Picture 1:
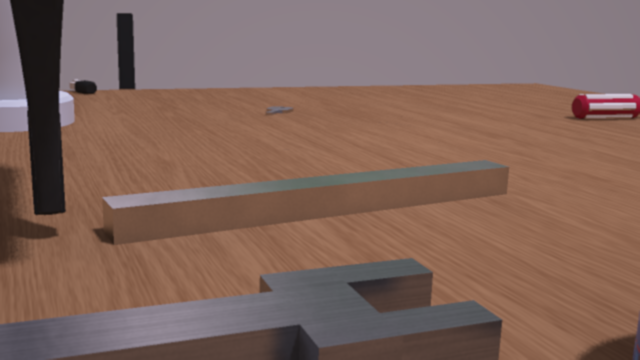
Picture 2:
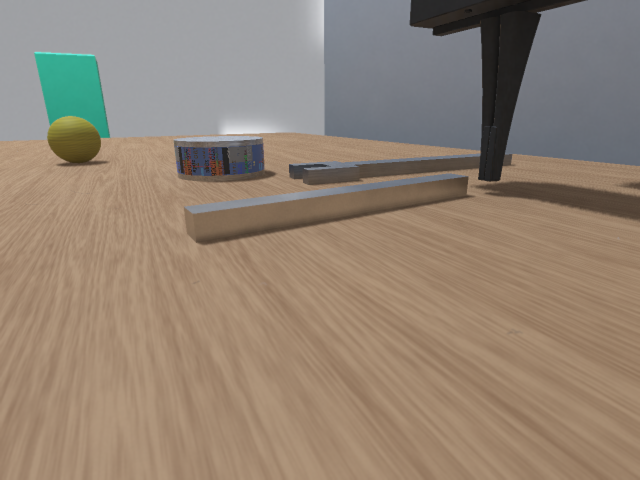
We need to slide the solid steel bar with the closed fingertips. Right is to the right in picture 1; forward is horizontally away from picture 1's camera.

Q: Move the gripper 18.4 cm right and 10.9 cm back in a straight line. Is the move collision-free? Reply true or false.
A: false
